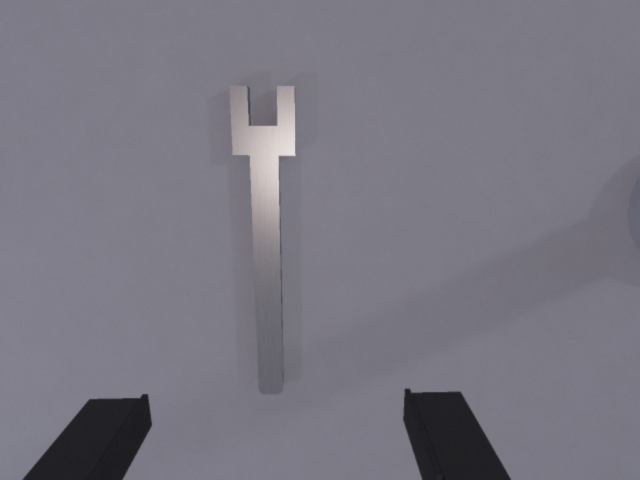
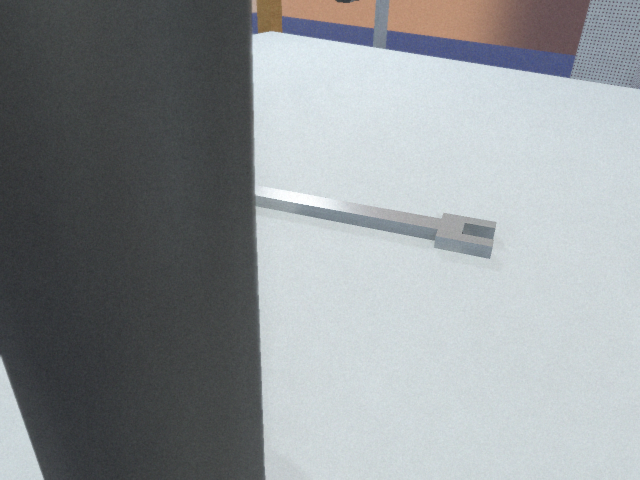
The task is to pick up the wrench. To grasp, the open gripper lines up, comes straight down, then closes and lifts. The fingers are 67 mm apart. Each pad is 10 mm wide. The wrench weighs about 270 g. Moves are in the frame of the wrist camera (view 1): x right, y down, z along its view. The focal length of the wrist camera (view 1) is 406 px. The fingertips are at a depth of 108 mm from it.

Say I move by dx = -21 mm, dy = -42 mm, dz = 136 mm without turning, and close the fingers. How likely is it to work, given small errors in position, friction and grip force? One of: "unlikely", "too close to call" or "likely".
unlikely

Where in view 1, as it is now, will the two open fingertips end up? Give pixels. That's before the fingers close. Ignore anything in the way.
(211, 243) and (322, 242)

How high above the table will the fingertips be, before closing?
12 mm

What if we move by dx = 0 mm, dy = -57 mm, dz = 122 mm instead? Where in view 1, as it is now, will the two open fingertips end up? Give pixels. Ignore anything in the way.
(240, 217) and (359, 216)

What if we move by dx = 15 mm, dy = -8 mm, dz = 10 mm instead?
(216, 368) and (446, 363)
